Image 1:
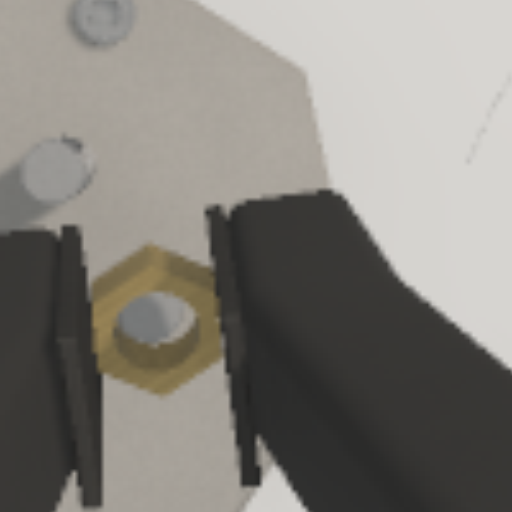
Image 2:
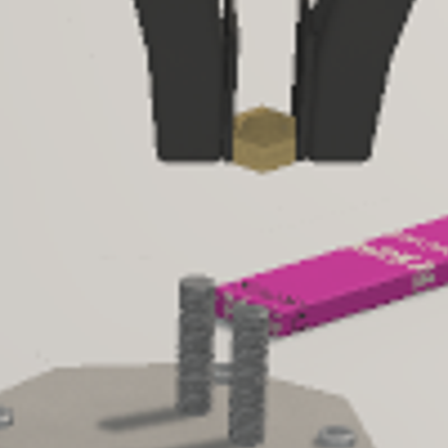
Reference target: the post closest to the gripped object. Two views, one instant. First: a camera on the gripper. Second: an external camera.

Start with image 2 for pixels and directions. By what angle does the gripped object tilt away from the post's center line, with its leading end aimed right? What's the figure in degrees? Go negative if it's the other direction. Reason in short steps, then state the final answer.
Leading end at (261, 154)
10 mm back along its center line: (265, 100)
If it were straight, that would be at (263, 91)
The difference has a component of 1.8 px right
At about 6.68 px/mm, that's 1.8 / 6.68 = 0.3 mm
Its tail end leans asin(0.3 / 10) = 2° that way, so its leading end points left
Answer: -2
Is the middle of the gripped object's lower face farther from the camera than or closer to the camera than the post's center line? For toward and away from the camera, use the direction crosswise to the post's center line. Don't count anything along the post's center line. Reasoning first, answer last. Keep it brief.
Leading end at (261, 154), post at (250, 309)
Gap along the axis ≈ 24.2 mm
Pushed straight on, it lands at (256, 304)
Its miss has a component of 5.8 px farther from the camera
Scale that way ≈ 2.15 px/mm
Offset = 5.8 / 2.15 = 2.7 mm
Answer: Farther
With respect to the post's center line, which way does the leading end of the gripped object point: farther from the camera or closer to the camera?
Farther
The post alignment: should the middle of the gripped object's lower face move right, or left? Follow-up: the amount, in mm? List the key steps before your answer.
Leading end at (261, 154), post at (250, 309)
Gap along the axis ≈ 24.2 mm
Pushed straight on, it lands at (256, 304)
Its miss has a component of 6.1 px right
Scale that way ≈ 6.55 px/mm
Offset = 6.1 / 6.55 = 0.9 mm
Answer: 0.9 mm left
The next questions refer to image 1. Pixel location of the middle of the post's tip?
(150, 311)
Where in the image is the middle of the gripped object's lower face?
(155, 306)
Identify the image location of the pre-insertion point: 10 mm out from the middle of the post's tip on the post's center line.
(148, 322)
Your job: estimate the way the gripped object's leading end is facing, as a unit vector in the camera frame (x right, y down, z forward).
[-0.09, -0.33, 0.94]
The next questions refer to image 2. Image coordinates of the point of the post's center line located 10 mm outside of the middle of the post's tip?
(252, 248)
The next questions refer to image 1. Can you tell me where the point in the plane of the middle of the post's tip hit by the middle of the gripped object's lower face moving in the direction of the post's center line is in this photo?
(159, 280)
